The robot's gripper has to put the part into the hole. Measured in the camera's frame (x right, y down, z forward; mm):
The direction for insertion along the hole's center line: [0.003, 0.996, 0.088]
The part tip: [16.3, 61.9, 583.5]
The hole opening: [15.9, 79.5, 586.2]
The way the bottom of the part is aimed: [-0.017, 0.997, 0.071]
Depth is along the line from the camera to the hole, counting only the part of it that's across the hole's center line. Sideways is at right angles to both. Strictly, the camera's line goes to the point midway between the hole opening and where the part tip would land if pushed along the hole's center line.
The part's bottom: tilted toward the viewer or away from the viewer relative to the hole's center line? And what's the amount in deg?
Toward, 1°
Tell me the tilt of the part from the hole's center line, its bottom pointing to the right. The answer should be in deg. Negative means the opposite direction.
-1
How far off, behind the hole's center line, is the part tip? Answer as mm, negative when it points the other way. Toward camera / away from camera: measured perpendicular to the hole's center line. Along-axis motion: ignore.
-1
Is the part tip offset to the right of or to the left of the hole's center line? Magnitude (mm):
0 mm
